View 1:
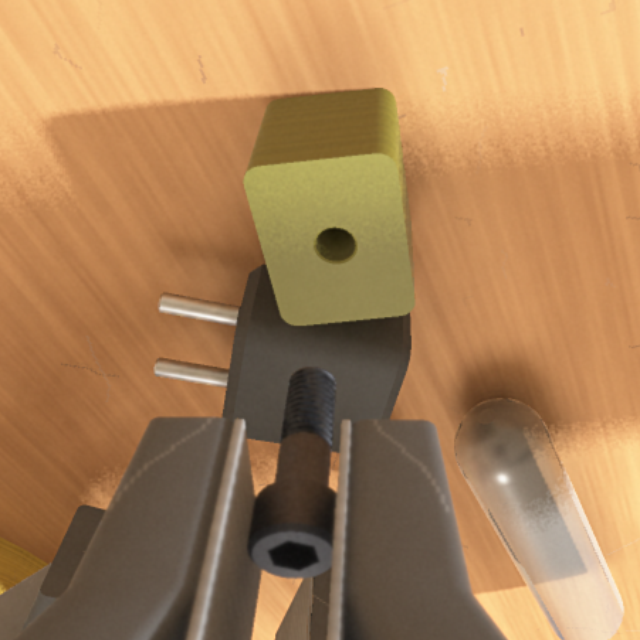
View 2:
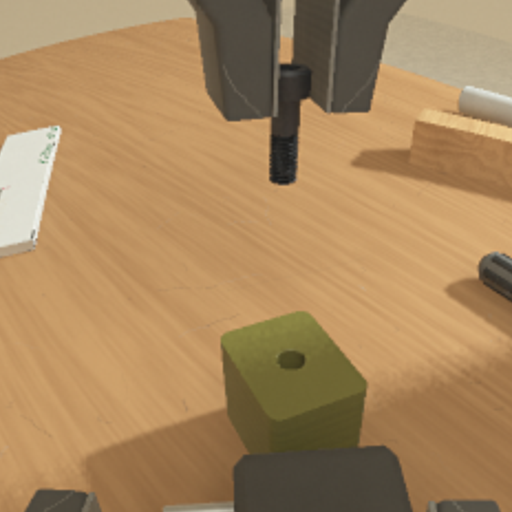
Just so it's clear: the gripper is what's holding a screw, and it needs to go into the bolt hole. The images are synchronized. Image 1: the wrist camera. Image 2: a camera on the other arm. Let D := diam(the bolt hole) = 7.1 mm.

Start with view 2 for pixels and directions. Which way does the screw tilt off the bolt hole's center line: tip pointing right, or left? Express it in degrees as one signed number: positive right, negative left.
0
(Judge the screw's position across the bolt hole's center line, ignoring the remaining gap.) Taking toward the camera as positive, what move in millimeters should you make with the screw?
7.7 mm
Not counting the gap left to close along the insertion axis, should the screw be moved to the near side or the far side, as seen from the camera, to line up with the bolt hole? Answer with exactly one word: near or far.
near
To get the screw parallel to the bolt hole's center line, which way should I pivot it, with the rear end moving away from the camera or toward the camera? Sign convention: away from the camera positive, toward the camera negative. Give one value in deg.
0
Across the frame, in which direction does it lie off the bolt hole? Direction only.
left
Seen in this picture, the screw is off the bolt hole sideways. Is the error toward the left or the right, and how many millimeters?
Toward the left, 2.7 mm
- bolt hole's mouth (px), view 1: (335, 245)
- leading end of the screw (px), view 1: (312, 382)
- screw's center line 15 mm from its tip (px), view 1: (302, 478)
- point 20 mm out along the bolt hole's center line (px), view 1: (328, 316)
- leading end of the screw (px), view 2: (283, 179)
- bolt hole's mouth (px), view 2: (291, 359)
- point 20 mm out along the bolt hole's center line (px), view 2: (292, 291)
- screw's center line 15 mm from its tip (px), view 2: (285, 112)
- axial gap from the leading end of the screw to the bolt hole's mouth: 43.5 mm
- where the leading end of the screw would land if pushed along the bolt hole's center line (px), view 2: (280, 338)
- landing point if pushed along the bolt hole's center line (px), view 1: (333, 205)
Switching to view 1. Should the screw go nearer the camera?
No
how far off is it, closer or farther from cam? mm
closer, 8.1 mm
